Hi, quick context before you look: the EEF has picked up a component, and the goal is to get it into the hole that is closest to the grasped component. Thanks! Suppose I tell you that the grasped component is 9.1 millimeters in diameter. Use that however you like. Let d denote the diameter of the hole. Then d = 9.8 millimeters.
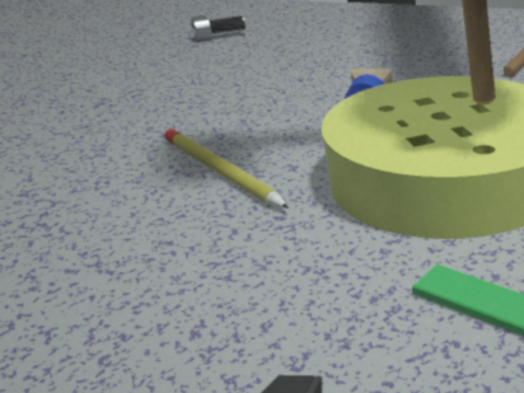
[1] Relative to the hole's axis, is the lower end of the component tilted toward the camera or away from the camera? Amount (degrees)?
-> 6° toward

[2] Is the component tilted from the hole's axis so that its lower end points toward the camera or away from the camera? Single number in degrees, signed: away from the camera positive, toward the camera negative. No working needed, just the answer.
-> -6

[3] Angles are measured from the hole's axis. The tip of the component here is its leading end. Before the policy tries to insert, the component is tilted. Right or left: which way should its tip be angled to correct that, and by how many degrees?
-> Left, 7 degrees

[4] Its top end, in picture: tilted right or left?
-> left

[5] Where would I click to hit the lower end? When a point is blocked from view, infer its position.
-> (484, 102)

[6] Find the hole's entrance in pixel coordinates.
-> (484, 149)

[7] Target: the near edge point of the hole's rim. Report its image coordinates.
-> (483, 154)

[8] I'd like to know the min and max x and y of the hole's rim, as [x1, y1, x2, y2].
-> [472, 144, 495, 154]

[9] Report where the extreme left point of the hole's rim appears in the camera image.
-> (472, 149)

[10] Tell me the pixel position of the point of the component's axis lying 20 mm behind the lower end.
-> (479, 50)

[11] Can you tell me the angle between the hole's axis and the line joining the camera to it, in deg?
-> 65

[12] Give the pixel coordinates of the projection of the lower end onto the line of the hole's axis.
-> (484, 102)

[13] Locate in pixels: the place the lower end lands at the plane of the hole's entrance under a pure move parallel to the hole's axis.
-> (484, 149)

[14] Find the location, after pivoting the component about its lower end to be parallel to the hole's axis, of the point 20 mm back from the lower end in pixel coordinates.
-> (485, 51)
